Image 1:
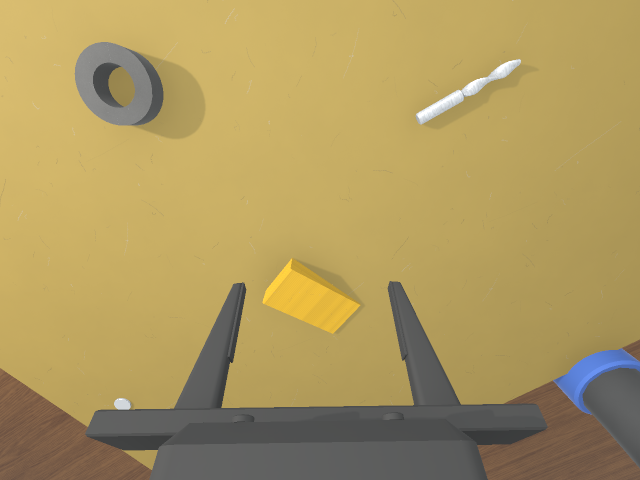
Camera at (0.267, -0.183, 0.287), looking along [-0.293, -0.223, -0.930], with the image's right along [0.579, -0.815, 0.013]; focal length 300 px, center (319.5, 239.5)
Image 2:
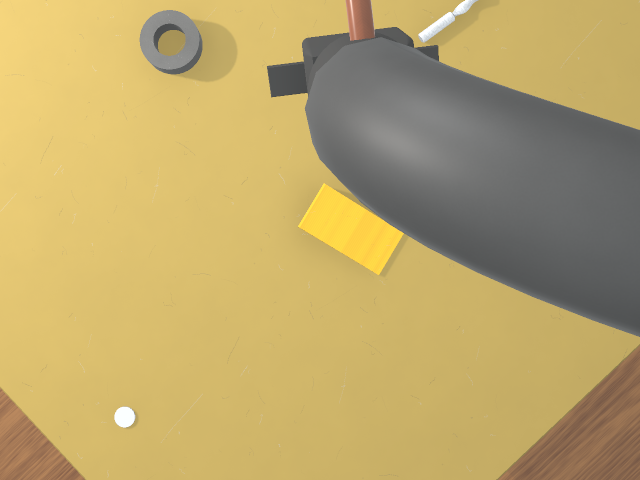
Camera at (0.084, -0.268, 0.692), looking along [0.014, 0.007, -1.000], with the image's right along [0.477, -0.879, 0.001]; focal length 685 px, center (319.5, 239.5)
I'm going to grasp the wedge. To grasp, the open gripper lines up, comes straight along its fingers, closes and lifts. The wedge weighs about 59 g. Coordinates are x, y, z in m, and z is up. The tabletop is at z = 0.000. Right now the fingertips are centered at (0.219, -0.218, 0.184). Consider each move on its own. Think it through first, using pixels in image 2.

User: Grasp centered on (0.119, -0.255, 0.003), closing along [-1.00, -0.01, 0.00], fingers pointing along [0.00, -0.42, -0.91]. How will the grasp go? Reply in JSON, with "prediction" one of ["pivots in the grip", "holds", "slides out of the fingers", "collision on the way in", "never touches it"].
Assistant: Open fingertips: (311, 238) and (337, 189)
Their height above the table: 0.003 m
Way in: clear.
The fingers overlap it by 0.025 m from their tips.
Width at the pads: 0.049 m
Once gripped, the pads press on it head-on.
Weight: about 59 g
Center of mass: (340, 223)
The pads can hold that.
Answer: {"prediction": "holds"}

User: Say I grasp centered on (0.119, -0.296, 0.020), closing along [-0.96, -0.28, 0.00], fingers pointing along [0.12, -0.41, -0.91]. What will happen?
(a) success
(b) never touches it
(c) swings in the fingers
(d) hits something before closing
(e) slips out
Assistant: Open fingertips: (355, 260) and (368, 205)
Their height above the table: 0.020 m
Way in: clear.
Between the pads: nothing. They close 0.006 m short of it.
Answer: b

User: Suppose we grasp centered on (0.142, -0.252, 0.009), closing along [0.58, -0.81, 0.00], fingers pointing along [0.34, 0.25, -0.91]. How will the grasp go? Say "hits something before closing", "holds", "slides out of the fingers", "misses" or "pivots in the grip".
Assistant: Open fingertips: (305, 195) and (361, 188)
Their height above the table: 0.009 m
Way in: clear.
The fingers overlap it by 0.019 m from their tips.
They meet a corner or a slope.
That's too steep for friction to hold.
Answer: slides out of the fingers

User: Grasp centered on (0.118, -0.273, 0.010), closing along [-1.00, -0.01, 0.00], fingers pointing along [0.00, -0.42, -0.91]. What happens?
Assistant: Open fingertips: (326, 248) and (353, 199)
Their height above the table: 0.010 m
Way in: clear.
The fingers overlap it by 0.012 m from their tips.
Width at the pads: 0.048 m
Once gripped, the pads press on it head-on.
Weight: about 59 g
Center of mass: (340, 223)
The pads can hold that.
Answer: It's held firmly, and lifts cleanly.

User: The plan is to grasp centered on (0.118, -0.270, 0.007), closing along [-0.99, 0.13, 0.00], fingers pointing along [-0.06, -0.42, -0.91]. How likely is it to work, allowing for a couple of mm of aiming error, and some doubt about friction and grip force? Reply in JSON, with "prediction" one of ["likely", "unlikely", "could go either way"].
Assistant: Open fingertips: (321, 244) and (354, 199)
Their height above the table: 0.007 m
Way in: clear.
The fingers overlap it by 0.016 m from their tips.
Width at the pads: 0.050 m
Once gripped, the pads press on it about 5° from head-on.
Weight: about 59 g
Center of mass: (340, 223)
The pads can hold that.
Answer: {"prediction": "likely"}
